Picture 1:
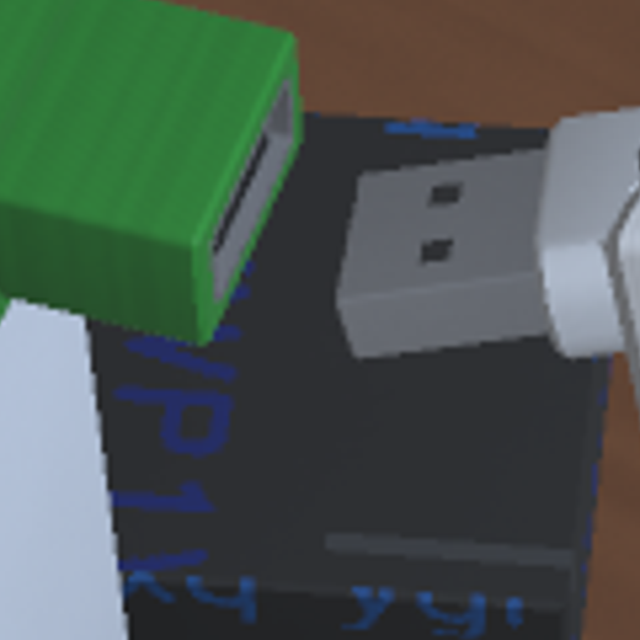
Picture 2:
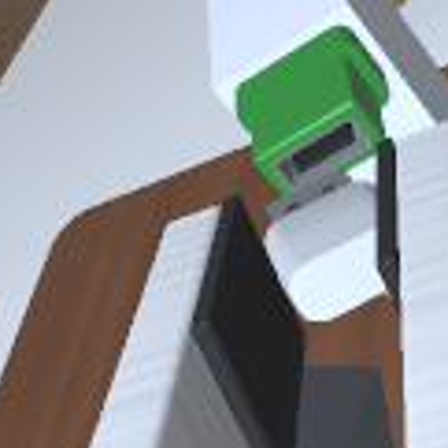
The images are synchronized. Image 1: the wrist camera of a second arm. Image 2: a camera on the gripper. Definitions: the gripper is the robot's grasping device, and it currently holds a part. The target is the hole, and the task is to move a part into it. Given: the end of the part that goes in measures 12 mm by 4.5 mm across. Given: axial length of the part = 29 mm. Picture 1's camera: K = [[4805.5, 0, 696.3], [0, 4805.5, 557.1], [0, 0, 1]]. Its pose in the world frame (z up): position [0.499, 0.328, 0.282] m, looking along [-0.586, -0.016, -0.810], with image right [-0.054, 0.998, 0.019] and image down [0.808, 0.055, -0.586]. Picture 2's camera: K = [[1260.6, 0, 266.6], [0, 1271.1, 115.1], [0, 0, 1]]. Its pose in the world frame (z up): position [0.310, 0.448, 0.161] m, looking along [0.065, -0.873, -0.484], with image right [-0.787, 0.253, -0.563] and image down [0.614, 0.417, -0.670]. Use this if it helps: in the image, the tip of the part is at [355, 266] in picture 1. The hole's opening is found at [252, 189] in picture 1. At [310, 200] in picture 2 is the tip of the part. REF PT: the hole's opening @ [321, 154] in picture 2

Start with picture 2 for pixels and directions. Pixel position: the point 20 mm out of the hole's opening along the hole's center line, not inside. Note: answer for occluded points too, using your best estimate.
[337, 244]
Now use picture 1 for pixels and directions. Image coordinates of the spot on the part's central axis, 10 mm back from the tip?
[523, 243]
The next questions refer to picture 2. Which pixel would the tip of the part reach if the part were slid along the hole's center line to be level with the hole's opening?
[305, 168]
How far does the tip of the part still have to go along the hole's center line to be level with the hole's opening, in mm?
7 mm
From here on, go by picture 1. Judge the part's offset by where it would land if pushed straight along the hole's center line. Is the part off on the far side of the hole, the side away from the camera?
No
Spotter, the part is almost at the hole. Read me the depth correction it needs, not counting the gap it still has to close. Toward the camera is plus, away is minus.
-1 mm
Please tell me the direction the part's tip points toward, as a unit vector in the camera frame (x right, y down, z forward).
[-0.97, 0.12, 0.19]
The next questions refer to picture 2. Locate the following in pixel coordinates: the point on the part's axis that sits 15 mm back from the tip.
[330, 234]
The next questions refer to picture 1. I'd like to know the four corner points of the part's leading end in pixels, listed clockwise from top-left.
[357, 172], [377, 233], [353, 361], [332, 301]
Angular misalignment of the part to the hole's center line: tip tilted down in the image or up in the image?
Down
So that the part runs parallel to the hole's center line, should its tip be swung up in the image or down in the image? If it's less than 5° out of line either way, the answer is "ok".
Up
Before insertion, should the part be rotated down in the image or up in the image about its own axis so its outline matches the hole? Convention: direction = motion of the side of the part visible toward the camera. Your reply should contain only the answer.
Down
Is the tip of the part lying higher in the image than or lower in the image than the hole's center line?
Lower
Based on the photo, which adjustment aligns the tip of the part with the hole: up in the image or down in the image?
Up
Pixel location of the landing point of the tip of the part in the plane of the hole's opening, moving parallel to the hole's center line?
[234, 236]
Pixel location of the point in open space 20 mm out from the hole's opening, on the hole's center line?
[580, 269]
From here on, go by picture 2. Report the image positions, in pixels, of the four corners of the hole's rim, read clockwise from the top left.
[274, 164], [349, 120], [368, 144], [294, 188]
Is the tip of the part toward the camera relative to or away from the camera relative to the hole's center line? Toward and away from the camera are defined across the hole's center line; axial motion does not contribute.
Away
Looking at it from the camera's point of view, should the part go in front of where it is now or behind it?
front
